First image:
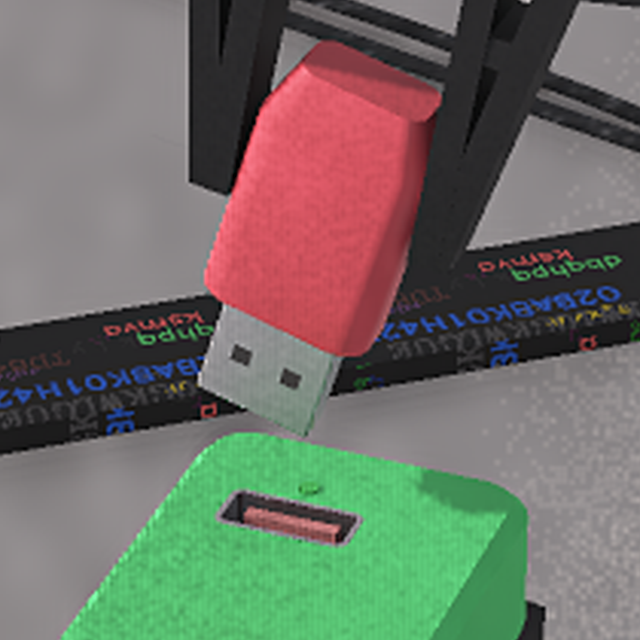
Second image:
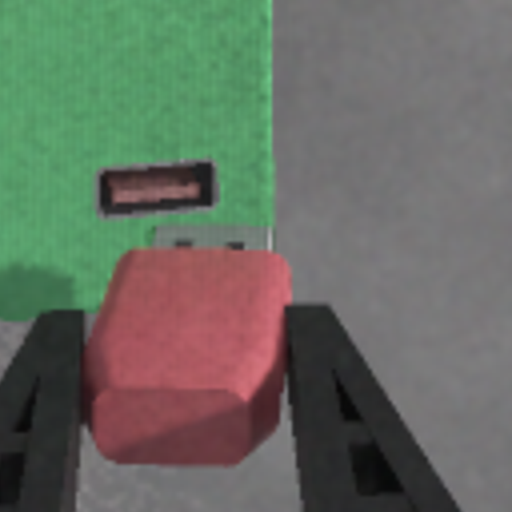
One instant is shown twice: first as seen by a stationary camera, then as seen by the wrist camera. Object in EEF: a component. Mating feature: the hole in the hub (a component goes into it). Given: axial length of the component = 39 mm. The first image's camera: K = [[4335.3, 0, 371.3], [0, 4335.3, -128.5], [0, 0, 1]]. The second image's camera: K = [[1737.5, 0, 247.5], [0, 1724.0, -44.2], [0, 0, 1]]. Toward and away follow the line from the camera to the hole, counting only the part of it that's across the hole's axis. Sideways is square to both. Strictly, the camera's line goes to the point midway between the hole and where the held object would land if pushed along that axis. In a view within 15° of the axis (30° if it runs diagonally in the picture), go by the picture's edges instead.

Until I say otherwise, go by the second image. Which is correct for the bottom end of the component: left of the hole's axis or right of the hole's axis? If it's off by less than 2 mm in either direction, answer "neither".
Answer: Right

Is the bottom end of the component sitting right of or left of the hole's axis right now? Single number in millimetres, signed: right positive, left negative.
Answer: 2.8

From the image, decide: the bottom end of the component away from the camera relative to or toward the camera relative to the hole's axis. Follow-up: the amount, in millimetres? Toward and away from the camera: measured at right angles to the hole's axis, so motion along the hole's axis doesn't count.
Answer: 3.9 mm away

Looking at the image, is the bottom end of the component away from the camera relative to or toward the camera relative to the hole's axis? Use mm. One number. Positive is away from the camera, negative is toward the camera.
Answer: 3.9

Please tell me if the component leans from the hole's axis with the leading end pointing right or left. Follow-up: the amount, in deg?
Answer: 15° right

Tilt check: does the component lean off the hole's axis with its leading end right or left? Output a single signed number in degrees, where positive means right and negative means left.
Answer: 15
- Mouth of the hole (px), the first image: (289, 518)
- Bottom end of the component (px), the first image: (258, 401)
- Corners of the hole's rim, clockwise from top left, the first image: (238, 491), (359, 517), (340, 545), (218, 519)
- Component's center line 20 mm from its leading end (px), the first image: (315, 240)
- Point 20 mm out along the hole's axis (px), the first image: (289, 341)
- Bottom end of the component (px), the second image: (214, 243)
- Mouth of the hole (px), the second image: (157, 188)
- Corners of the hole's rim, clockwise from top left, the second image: (99, 171), (213, 162), (213, 205), (100, 216)
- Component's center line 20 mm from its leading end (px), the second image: (195, 327)
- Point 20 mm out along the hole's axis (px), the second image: (191, 259)
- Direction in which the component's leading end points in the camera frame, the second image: [0.07, -0.24, 0.97]
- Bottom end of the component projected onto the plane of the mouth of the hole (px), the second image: (194, 206)
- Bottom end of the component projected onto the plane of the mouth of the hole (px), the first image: (258, 497)
